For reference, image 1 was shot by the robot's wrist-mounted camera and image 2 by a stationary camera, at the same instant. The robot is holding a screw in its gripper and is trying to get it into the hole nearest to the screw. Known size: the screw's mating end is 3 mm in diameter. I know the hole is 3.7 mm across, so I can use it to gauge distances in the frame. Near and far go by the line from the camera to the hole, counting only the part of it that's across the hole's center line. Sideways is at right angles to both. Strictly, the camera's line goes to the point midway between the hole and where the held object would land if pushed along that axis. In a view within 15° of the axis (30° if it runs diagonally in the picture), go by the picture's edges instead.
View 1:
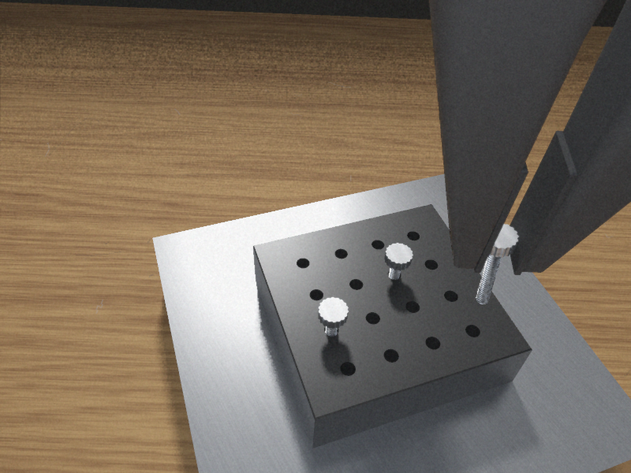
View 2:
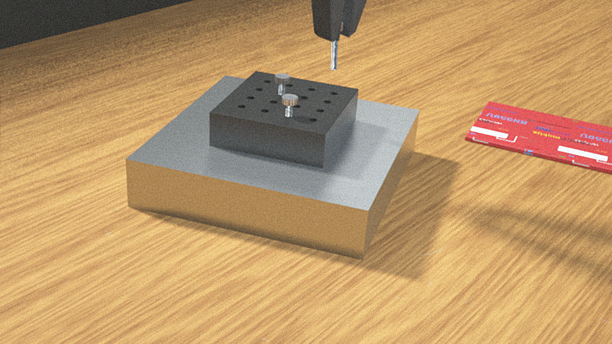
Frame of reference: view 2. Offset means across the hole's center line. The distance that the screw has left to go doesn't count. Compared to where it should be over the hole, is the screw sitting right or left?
left
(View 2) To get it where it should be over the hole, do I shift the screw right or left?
right
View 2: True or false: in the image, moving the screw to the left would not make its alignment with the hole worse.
False
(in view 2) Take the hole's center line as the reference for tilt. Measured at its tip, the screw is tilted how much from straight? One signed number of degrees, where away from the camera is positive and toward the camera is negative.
+5.3°
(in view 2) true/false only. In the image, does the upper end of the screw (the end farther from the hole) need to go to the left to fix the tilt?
false
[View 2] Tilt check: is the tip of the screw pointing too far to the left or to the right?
right
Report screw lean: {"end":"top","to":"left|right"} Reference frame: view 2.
{"end":"top","to":"left"}
